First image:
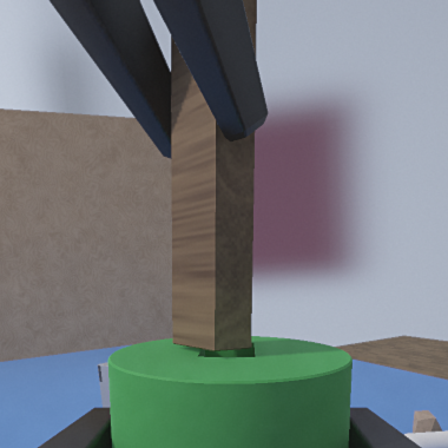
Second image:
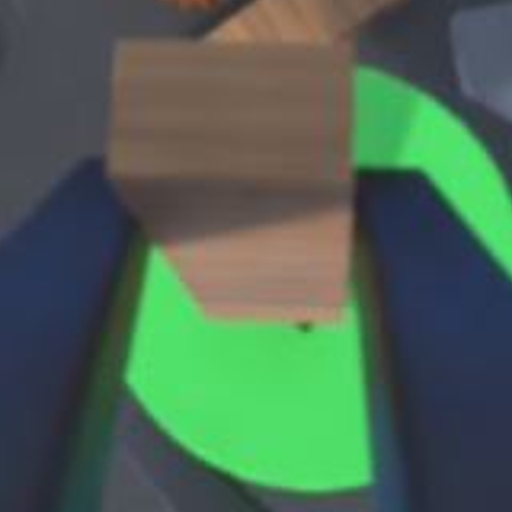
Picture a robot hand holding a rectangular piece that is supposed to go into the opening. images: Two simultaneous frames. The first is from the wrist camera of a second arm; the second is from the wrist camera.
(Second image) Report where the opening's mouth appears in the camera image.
x=280, y=245
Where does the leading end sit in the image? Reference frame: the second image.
x=277, y=281
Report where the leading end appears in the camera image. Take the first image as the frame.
x=210, y=346
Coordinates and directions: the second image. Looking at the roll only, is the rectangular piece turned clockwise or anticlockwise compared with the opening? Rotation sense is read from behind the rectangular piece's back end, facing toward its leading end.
Anticlockwise
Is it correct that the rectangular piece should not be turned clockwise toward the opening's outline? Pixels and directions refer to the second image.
No
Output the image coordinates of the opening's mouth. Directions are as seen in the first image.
x=228, y=349
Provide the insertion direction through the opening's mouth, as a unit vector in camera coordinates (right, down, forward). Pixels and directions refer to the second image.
[0.02, 0.28, 0.96]
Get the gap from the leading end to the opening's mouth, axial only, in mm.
1.2
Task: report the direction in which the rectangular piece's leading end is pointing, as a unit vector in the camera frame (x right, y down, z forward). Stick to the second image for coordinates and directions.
[0.06, 0.32, 0.94]
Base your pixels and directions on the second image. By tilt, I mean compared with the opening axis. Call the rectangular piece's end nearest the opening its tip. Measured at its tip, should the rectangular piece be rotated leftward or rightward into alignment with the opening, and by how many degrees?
Leftward, 2°
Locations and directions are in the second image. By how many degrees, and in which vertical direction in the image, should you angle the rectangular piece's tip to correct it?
2° up
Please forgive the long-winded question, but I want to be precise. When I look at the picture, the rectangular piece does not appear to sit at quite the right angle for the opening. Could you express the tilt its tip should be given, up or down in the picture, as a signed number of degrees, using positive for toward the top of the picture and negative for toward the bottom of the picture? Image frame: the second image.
+2°
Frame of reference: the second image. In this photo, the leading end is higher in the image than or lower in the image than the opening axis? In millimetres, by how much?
5.0 mm lower
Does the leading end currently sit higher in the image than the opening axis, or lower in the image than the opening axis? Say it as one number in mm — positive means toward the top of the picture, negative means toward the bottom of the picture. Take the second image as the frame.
-5.0
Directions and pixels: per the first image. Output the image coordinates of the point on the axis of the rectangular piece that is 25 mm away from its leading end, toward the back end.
x=211, y=239
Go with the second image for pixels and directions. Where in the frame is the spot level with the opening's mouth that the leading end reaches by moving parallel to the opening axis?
x=277, y=282
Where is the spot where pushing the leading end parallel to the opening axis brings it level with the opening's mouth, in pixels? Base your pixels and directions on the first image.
x=210, y=351
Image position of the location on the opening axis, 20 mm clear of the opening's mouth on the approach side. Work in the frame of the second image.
x=280, y=219
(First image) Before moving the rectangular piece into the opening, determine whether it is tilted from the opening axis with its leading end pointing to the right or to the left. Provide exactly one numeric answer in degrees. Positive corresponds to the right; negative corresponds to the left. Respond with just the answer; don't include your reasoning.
-1
